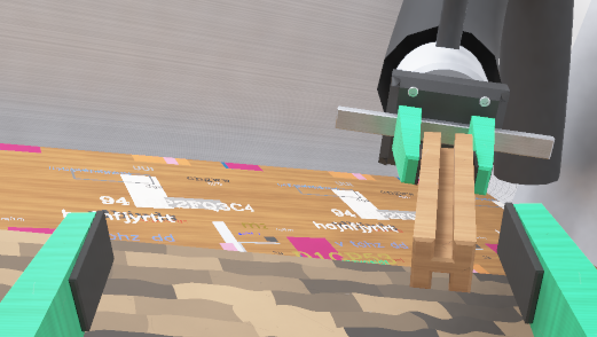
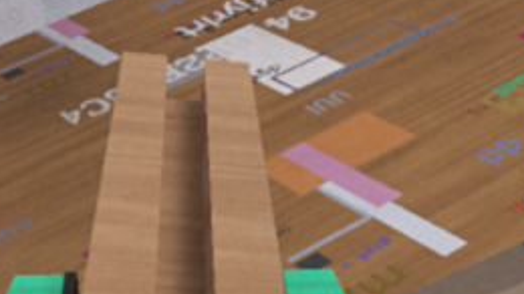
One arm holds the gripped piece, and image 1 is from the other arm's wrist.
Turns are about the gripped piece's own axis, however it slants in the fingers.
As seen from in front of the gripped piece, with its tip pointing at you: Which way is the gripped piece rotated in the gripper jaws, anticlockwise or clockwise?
Anticlockwise
